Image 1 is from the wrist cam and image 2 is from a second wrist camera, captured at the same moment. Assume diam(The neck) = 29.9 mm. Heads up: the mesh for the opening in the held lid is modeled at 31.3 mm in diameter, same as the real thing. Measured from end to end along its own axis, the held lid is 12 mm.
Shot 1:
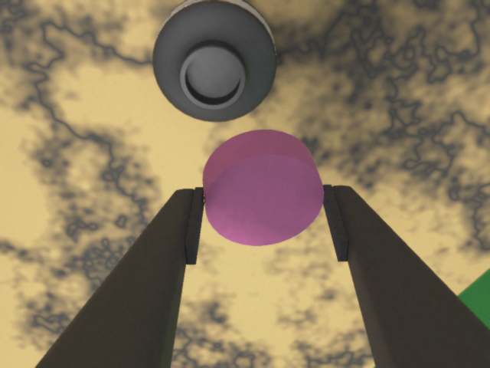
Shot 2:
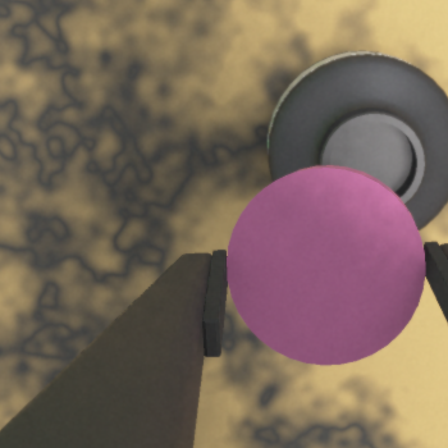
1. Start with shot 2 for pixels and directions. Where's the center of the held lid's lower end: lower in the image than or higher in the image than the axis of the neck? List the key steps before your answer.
Leading end at [328, 257], neck at [373, 164]
Gap along the axis ≈ 87.6 mm
Pushed straight on, it lands at [306, 169]
Its miss has a component of 4.9 px toward the bottom of the picture
Scale that way ≈ 3.53 px/mm
Offset = 4.9 / 3.53 = 1.4 mm
=> lower

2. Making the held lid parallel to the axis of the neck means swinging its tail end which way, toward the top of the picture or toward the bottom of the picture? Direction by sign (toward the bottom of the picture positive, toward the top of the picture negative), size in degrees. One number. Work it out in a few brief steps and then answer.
Leading end at [328, 257]
10 mm back along its center line: [325, 265]
If it were straight, that would be at [332, 273]
The difference has a component of 7.9 px toward the top of the picture
At about 5.49 px/mm, that's 7.9 / 5.49 = 1.4 mm
Its tail end leans asin(1.4 / 10) = 8° that way, so its leading end points toward the bottom of the picture
=> +8

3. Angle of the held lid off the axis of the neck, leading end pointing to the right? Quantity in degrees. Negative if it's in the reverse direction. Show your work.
Leading end at [328, 257]
10 mm back along its center line: [325, 265]
If it were straight, that would be at [332, 273]
The difference has a component of 7.1 px to the left
At about 5.72 px/mm, that's 7.1 / 5.72 = 1.2 mm
Its tail end leans asin(1.2 / 10) = 7° that way, so its leading end points to the right
=> +7

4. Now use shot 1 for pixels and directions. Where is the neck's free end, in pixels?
[212, 79]

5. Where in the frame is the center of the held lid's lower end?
[259, 176]

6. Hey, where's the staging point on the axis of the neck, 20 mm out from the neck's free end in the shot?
[210, 96]

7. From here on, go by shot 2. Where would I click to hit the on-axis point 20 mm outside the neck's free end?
[382, 179]

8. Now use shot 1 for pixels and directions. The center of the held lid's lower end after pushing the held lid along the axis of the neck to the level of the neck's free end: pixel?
[254, 77]

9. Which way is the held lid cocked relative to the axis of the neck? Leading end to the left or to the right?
left
